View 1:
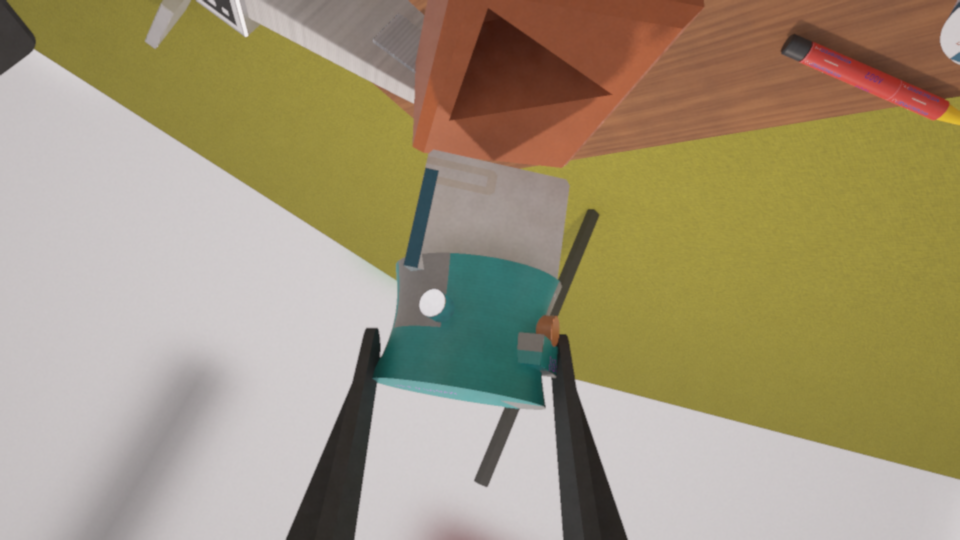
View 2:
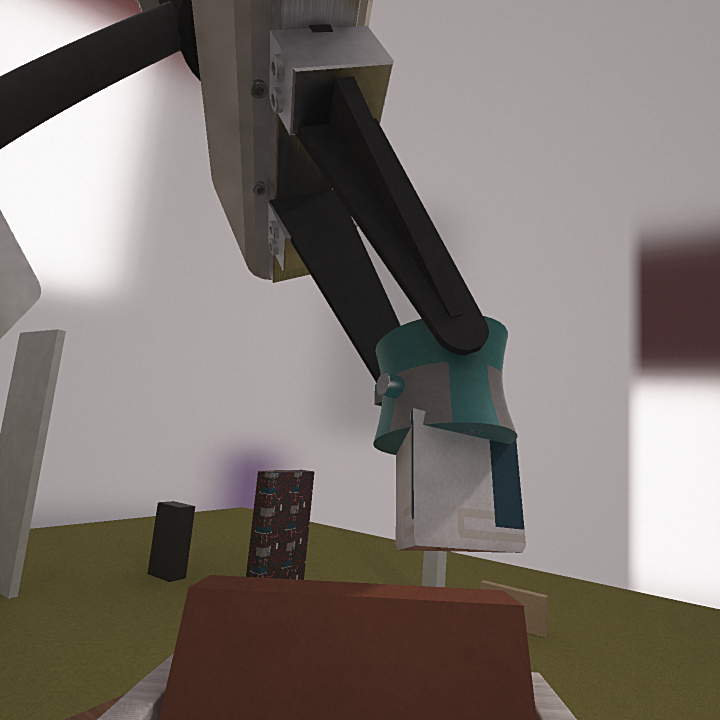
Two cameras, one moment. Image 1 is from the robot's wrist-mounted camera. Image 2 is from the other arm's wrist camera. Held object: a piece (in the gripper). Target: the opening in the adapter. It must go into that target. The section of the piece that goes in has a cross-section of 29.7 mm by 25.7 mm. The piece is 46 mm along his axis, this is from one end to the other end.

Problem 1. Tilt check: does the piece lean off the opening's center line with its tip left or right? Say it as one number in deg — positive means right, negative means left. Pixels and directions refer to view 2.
1
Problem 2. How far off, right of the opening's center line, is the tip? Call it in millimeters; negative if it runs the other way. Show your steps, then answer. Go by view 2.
Tip at [444, 549], opening at [325, 591]
Gap along the axis ≈ 9.3 mm
Pushed straight in, it lands at [446, 599]
Its miss has a component of 121.8 px right
Scale that way ≈ 5.1 px/mm
Offset = 121.8 / 5.1 = 23.9 mm
=> 23.9
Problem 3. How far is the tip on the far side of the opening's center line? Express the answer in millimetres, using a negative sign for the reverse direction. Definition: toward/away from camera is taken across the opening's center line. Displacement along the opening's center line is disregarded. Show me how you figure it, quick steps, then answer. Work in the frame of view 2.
View 2: tip at [444, 549], opening at [325, 591]
View 1: tip at [493, 181], opening at [516, 80]
Let g be the gap along the axis, d the offset away from view 2's camera, and s the offset to the right in view 2
s ≈ 23.9 mm
In view 2 it looks 9.3 mm out along the axis: 0.99 g - 0.13 d + 0.01 s = 9.3
In view 1 it looks -5.4 mm across the axis (right is positive): 0.95 d - 0.31 s = -5.4
Solving: g = 9.4 mm, d = 2.1 mm
=> 2.1
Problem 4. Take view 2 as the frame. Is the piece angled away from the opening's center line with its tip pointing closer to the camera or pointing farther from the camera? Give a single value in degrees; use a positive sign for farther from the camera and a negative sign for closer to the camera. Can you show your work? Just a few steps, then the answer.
Tip at [444, 549]
30 mm back along its center line: [440, 410]
If it were straight, that would be at [439, 418]
The difference has a component of 10.1 px closer to the camera
At about 1.95 px/mm, that's 10.1 / 1.95 = 5.2 mm
Its tail end leans asin(5.2 / 30) = 10° that way, so its tip points farther from the camera
=> 10
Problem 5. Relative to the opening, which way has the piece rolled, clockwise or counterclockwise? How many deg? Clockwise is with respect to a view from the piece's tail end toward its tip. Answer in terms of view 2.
counterclockwise, 35°
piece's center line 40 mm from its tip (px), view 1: [461, 361]
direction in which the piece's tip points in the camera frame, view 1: [0.17, -0.94, 0.31]
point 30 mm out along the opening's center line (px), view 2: [337, 448]
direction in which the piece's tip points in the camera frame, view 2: [-0.04, 0.92, -0.39]
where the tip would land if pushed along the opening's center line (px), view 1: [493, 143]
